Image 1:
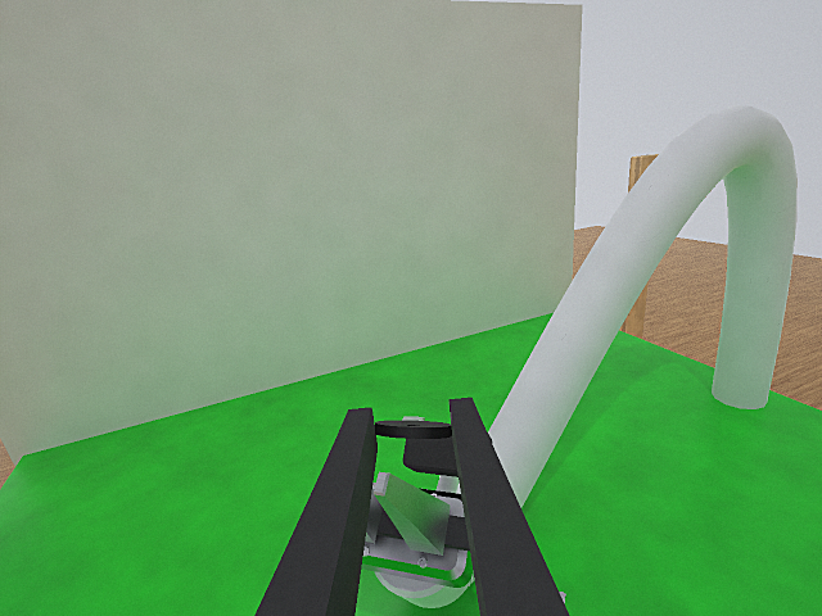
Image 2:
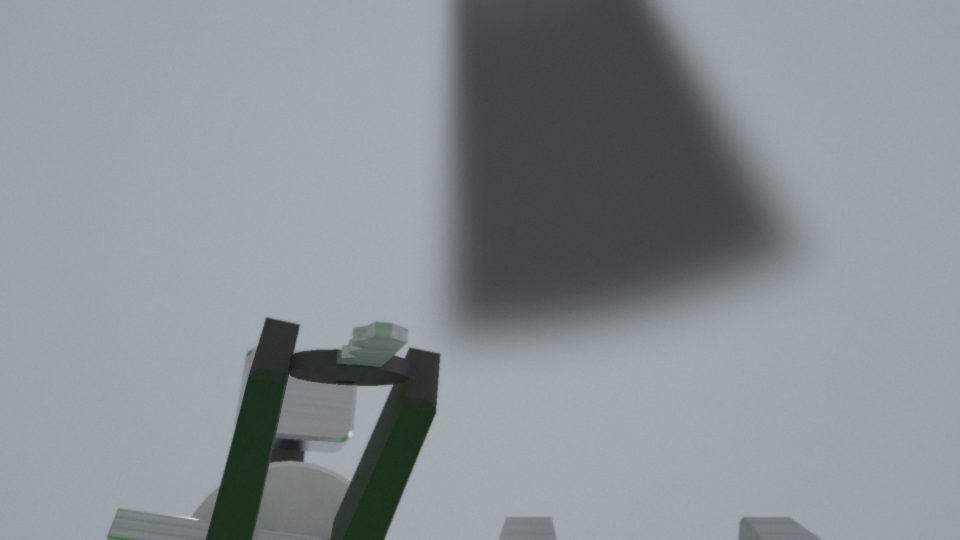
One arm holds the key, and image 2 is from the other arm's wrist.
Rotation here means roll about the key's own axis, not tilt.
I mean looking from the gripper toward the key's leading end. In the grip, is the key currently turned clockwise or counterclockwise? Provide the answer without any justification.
clockwise
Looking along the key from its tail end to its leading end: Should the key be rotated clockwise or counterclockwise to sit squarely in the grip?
counterclockwise
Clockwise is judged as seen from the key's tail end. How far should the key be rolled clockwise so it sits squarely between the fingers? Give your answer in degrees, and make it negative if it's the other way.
-7.6
